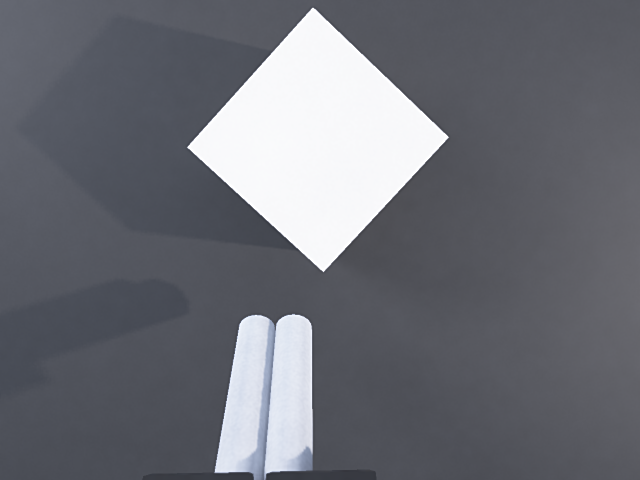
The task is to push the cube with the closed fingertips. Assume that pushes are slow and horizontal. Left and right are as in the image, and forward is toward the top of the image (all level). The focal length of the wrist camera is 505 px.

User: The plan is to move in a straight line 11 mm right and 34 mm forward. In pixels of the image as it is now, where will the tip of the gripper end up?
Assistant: (321, 194)

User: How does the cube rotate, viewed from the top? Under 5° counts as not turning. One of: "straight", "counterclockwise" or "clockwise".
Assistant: counterclockwise
